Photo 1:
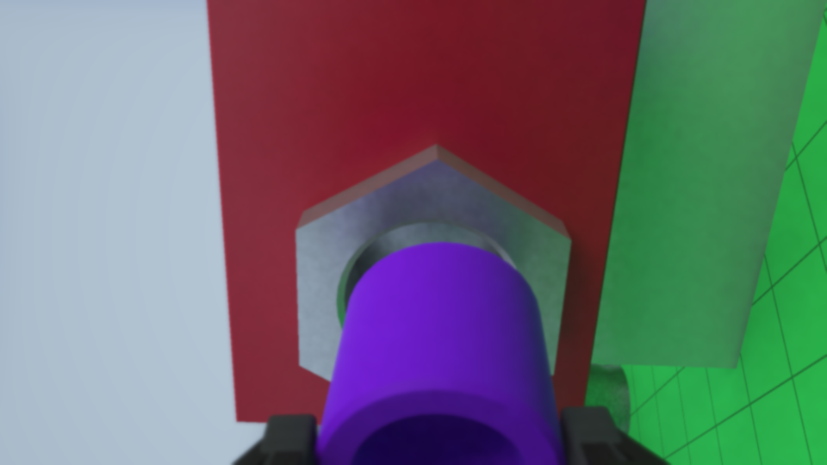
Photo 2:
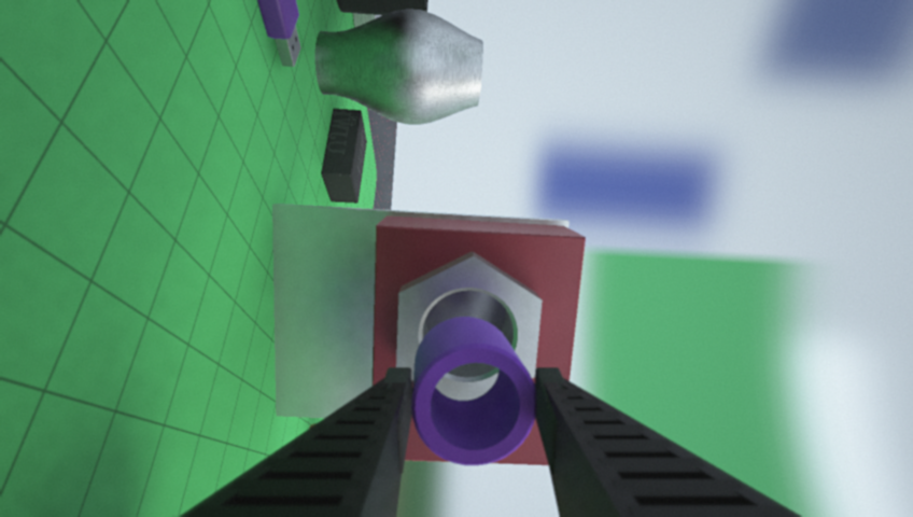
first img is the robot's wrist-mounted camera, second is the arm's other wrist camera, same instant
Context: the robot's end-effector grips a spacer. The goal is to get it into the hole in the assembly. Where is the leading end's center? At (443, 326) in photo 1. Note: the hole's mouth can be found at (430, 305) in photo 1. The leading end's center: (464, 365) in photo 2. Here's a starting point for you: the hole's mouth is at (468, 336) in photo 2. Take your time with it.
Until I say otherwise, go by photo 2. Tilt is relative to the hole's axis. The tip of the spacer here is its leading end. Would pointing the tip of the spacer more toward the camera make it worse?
No
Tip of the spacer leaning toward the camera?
No
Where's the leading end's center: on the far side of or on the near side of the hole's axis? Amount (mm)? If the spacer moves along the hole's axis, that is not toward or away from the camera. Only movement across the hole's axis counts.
far side, 3.7 mm
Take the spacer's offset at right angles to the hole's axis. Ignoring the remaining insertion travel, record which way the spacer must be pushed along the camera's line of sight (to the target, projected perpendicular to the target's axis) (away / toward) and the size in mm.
Toward, 3.7 mm
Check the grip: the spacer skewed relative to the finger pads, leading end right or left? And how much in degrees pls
left, 4°
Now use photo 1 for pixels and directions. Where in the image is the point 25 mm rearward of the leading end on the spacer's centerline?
(439, 453)
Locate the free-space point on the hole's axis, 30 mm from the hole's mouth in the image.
(432, 417)
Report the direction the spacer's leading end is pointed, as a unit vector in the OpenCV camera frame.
[0.05, -0.49, 0.87]
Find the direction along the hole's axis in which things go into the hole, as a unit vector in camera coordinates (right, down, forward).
[0.01, -0.39, 0.92]
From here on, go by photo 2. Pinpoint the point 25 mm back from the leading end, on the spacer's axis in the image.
(473, 399)
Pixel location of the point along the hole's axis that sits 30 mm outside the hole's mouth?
(474, 378)
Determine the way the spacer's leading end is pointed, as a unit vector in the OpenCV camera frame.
[-0.07, -0.09, 0.99]
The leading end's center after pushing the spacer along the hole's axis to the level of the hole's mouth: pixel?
(462, 347)
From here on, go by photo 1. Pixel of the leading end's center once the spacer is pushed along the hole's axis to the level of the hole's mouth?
(440, 284)
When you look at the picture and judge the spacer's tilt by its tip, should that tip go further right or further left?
The tip should go further left.
